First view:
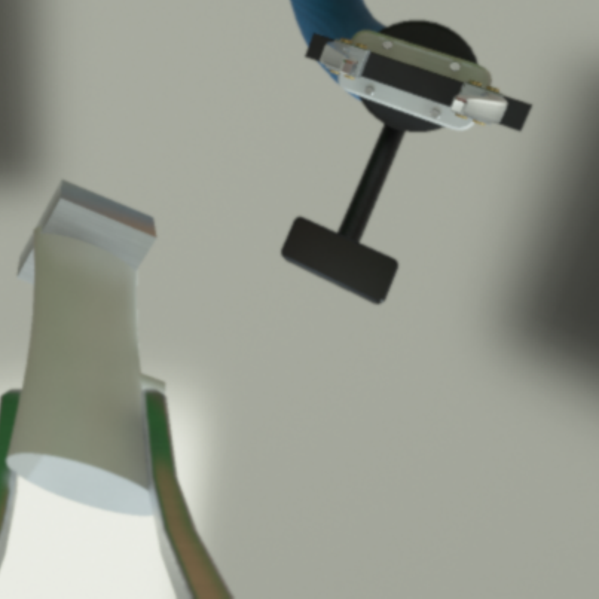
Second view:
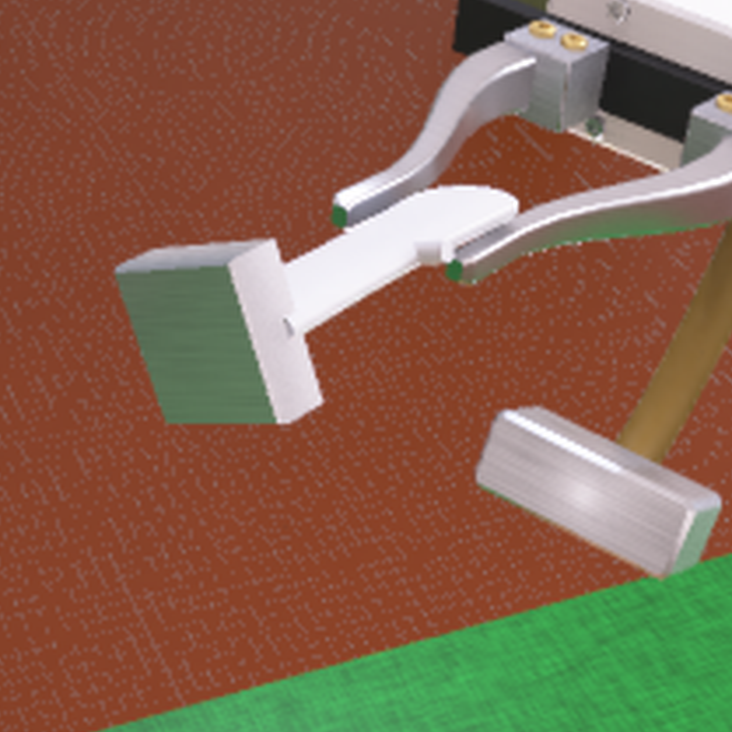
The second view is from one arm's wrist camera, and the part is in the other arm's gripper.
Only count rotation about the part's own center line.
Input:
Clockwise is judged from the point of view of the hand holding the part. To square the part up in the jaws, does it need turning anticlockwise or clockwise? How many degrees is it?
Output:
anticlockwise, 25.8°

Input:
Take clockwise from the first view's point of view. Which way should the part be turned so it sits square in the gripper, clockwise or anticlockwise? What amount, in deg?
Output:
anticlockwise, 25.8°
